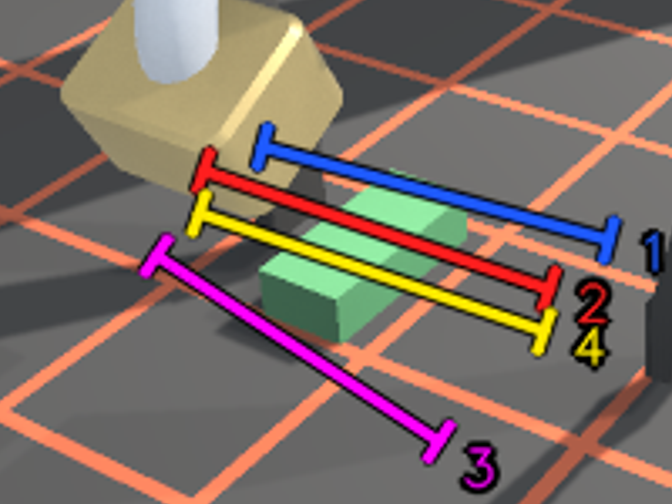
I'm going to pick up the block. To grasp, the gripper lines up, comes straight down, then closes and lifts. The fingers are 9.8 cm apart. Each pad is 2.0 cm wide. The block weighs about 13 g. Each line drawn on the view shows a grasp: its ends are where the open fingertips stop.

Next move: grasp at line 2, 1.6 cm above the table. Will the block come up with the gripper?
No
